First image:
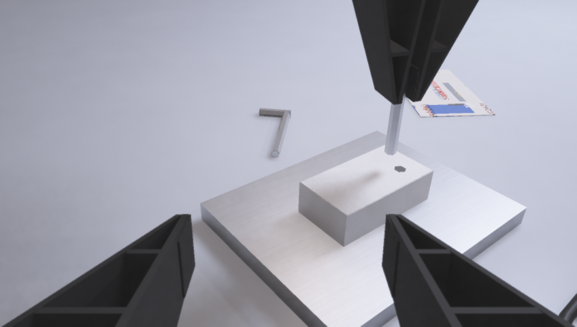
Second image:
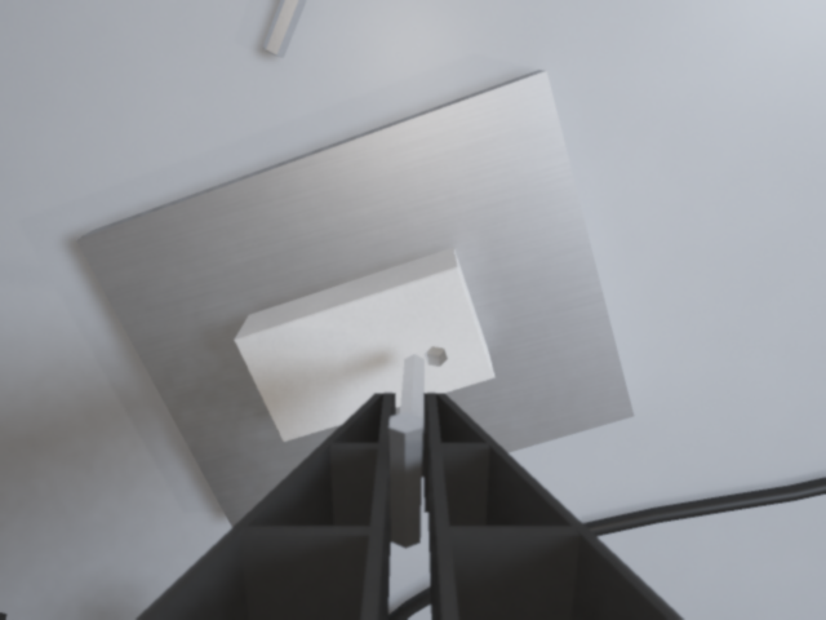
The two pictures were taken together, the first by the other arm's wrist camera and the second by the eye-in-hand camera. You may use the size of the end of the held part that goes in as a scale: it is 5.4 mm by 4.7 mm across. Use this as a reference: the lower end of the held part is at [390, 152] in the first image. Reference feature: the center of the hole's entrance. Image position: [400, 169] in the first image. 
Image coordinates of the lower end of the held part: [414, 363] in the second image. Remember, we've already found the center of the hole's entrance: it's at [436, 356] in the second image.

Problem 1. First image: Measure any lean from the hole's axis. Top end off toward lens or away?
toward
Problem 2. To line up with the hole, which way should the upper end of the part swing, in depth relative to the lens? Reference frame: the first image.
Away from the lens
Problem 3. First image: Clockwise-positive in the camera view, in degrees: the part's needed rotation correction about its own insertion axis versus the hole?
-19°
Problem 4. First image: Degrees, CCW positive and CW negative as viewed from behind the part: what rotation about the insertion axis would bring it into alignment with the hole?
19°
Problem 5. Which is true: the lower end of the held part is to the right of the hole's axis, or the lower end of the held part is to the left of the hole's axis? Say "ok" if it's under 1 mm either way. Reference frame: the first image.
left
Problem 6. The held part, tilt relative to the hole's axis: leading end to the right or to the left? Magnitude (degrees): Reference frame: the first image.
0°
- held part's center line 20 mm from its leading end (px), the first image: [396, 114]
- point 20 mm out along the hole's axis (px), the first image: [406, 131]
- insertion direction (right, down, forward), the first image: [-0.02, 0.85, 0.53]
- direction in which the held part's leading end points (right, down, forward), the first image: [0.00, 0.82, 0.57]
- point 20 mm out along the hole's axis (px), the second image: [439, 396]
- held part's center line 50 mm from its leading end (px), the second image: [407, 508]
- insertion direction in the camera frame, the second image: [0.00, -0.37, 0.93]
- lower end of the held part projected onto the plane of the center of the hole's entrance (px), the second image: [414, 348]
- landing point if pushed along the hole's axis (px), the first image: [387, 168]
